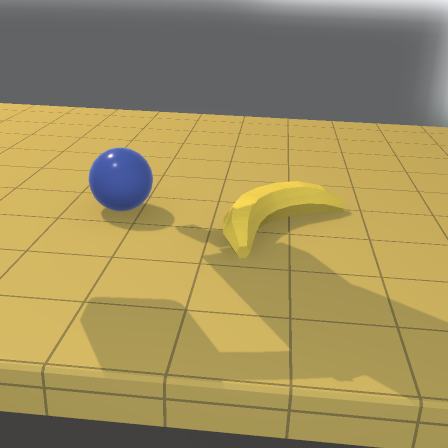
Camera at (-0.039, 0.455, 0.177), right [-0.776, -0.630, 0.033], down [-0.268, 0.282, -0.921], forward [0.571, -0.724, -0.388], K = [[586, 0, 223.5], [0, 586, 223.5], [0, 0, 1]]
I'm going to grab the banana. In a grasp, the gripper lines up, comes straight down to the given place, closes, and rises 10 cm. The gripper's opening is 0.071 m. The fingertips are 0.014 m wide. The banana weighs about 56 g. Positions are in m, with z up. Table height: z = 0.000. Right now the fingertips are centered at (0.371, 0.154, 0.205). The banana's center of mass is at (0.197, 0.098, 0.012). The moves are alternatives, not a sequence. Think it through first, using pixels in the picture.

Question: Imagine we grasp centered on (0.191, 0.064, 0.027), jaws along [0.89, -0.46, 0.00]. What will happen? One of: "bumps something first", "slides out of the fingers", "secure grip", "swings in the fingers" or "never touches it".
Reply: Open fingertips: (280, 168) and (326, 195)
Their height above the table: 0.027 m
Way in: clear.
Between the pads: nothing. They close 0.003 m short of it.
Answer: never touches it

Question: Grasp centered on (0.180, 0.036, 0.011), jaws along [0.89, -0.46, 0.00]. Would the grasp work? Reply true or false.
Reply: Open fingertips: (308, 181) and (354, 209)
Their height above the table: 0.011 m
Way in: clear.
The fingers overlap it by 0.007 m from their tips.
They meet a corner or a slope.
That's too steep for friction to hold.
Answer: false
